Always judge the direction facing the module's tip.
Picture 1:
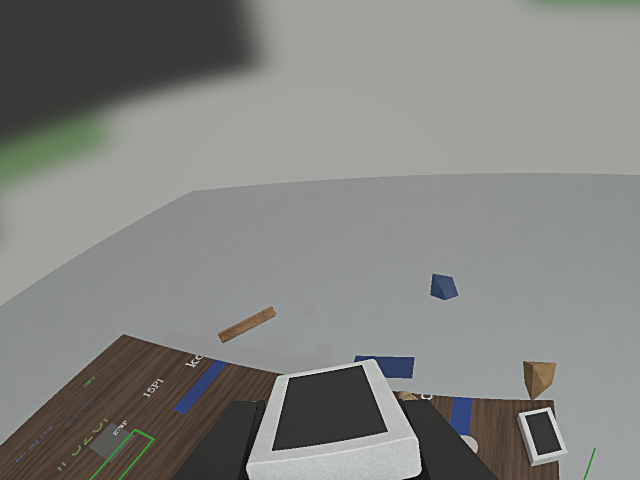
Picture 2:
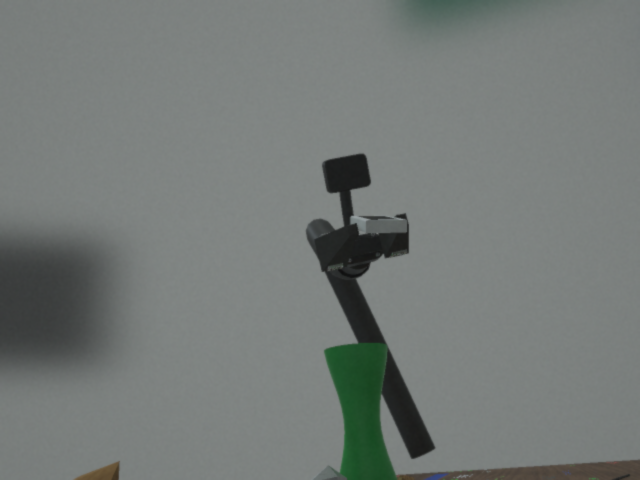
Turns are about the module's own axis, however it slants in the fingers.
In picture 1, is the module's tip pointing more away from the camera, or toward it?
away
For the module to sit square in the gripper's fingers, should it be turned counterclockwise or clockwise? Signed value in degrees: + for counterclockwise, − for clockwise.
11
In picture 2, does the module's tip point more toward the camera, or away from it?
toward
